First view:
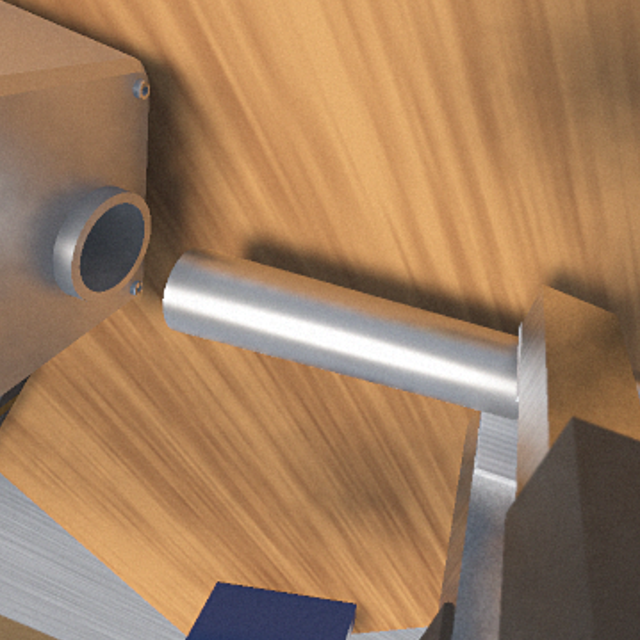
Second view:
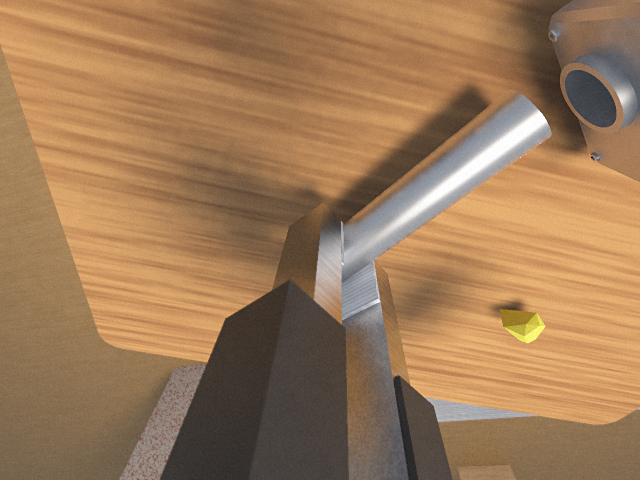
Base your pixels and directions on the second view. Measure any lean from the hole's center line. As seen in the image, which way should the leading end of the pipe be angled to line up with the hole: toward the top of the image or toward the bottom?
bottom

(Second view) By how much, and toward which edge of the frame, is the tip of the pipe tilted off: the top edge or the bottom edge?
5° toward the top edge

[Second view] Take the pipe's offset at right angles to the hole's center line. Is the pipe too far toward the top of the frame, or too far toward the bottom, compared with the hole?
Too far toward the top

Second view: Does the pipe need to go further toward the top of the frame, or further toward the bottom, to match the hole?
Further toward the bottom

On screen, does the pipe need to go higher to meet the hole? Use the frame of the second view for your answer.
No

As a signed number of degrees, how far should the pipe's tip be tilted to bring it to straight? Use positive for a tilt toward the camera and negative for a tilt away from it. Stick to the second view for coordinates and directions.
-3°

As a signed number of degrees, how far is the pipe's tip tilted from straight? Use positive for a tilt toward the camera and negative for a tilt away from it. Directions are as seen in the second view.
+3°

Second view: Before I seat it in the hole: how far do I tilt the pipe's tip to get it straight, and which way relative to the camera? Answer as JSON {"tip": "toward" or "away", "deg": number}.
{"tip": "away", "deg": 3}
